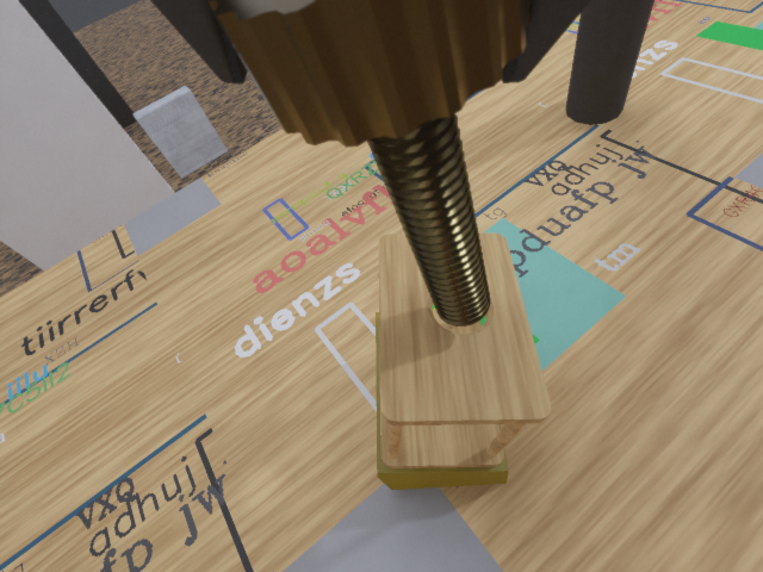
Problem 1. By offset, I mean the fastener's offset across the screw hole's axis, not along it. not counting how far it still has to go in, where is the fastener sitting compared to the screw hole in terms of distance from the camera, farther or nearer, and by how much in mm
nearer, 5.5 mm
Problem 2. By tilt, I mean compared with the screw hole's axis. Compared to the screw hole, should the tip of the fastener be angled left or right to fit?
Left.
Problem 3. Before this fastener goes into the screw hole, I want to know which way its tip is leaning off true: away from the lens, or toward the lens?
Away from the lens
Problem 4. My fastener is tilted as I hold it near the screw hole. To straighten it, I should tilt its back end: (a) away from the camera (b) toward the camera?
a
